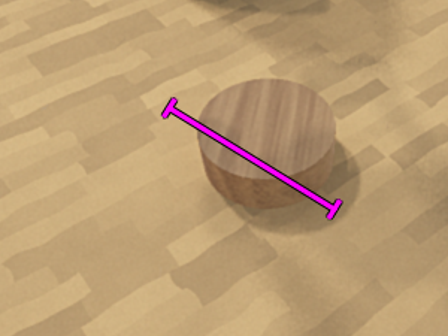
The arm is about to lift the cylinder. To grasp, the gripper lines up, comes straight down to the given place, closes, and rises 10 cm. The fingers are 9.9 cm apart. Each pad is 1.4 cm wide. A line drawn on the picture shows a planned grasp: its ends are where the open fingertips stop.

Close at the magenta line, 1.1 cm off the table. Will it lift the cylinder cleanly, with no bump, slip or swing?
Yes
